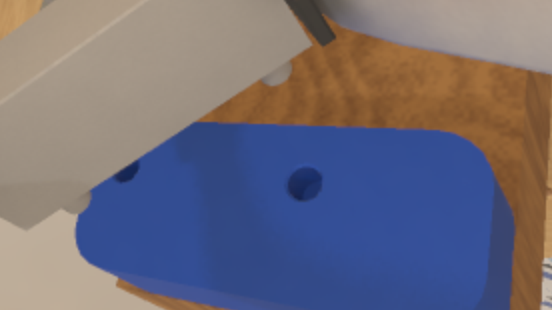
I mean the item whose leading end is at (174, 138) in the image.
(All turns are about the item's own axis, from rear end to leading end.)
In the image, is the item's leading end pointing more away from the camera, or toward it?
Away
